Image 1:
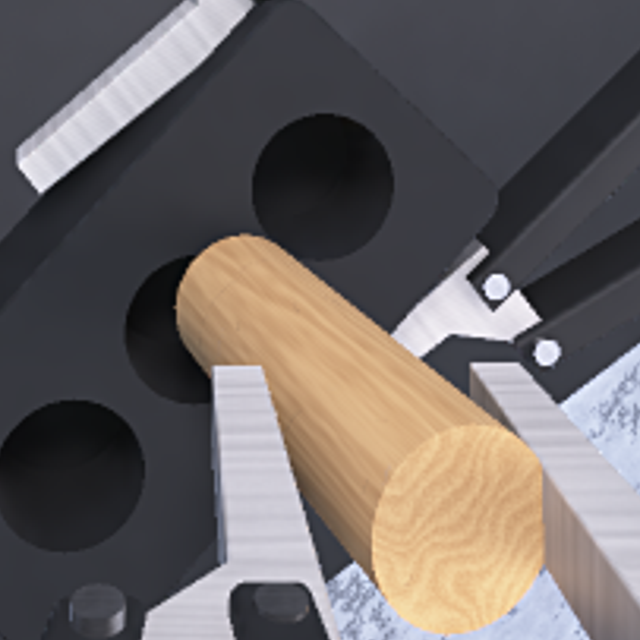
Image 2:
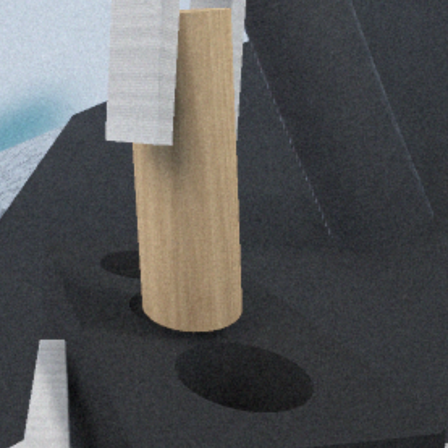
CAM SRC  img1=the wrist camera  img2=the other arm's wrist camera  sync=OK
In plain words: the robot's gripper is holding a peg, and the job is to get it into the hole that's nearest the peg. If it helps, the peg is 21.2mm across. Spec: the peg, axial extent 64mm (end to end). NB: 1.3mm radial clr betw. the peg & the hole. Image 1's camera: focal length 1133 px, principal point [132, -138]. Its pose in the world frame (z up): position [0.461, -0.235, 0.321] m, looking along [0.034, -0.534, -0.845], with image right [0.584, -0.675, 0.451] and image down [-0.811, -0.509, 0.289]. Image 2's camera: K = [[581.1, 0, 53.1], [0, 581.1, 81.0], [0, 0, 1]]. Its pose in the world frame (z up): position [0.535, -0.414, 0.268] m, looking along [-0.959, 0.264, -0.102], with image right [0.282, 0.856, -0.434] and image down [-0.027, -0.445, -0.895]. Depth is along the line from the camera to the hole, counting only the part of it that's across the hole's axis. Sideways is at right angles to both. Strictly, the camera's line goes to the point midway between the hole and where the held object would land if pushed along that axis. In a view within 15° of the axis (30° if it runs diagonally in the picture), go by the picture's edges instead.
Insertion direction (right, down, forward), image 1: [-0.13, 0.01, 0.99]
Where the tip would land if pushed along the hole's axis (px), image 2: [191, 321]
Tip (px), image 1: [239, 303]
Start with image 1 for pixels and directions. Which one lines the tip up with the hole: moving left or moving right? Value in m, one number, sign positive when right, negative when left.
-0.0077
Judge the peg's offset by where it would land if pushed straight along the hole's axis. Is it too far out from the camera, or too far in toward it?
Too far in toward the camera, 1.9 mm.
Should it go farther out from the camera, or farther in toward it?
Farther out from the camera, 1.9 mm.
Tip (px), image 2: [191, 304]
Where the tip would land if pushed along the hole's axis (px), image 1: [234, 294]
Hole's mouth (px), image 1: [198, 329]
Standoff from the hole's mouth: 0.0038 m
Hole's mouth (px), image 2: [180, 306]
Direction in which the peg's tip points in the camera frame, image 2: [0.08, 0.99, 0.13]
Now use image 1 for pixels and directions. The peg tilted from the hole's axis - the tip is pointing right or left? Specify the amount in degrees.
Left, 7.2°
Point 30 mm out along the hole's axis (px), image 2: [181, 178]
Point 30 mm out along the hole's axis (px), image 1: [241, 419]
